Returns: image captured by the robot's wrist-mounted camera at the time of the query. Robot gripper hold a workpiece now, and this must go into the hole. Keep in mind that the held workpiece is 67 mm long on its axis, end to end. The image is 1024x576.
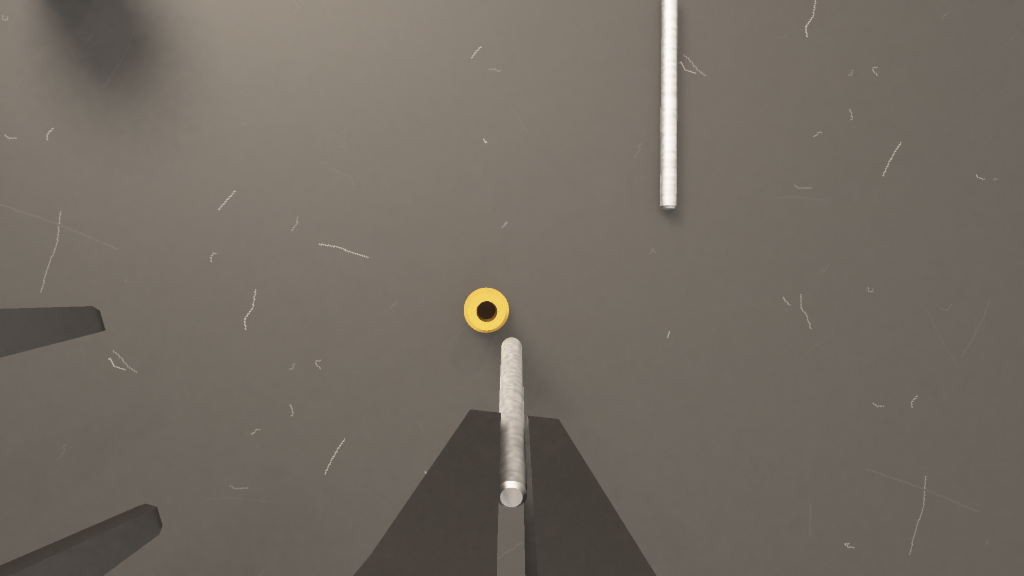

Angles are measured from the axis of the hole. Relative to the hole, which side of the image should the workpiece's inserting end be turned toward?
Left
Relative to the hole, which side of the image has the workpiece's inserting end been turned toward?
Right
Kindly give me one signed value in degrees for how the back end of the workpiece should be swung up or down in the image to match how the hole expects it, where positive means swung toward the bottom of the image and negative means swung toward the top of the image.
-18°
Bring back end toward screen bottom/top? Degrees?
Toward screen top, 18°
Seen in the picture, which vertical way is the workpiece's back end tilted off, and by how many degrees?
Down, 18°
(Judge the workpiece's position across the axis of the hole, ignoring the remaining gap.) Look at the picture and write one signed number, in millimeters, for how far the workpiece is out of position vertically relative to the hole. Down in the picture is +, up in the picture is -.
+8.5 mm
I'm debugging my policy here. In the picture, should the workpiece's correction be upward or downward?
Upward
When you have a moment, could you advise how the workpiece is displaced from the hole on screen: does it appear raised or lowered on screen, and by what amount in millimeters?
Lowered, 8.5 mm
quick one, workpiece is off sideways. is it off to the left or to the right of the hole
to the right
